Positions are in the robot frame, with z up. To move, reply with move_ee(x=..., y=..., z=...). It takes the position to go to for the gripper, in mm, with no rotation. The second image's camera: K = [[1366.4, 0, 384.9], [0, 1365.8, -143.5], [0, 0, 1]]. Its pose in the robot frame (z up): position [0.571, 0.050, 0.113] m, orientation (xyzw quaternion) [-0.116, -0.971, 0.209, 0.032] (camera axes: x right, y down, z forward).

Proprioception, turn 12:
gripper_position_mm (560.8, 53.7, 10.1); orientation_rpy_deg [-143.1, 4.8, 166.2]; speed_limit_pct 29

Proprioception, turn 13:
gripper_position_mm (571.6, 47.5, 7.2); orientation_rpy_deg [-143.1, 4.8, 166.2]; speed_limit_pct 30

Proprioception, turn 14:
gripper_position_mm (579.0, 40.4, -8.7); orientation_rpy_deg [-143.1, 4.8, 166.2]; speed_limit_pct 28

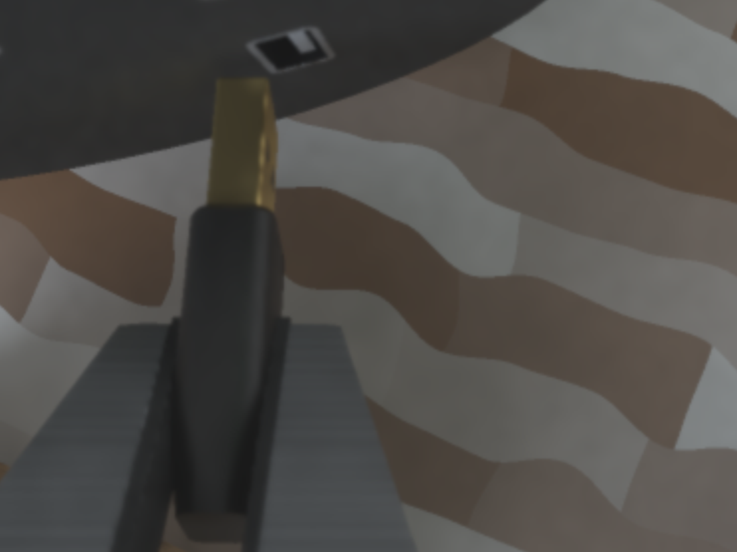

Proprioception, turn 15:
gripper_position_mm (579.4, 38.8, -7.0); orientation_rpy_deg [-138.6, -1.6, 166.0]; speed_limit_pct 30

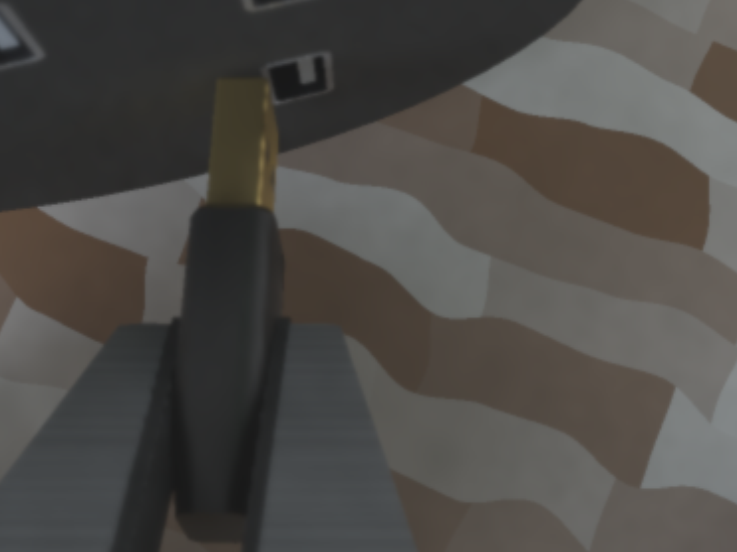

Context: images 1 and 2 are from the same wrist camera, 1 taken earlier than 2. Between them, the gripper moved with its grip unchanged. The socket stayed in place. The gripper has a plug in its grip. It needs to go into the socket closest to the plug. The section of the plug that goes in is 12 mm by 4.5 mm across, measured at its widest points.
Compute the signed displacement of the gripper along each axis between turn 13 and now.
(7.8, -8.7, -14.2)
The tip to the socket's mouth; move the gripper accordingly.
move_ee(x=574.4, y=36.9, z=-8.5)
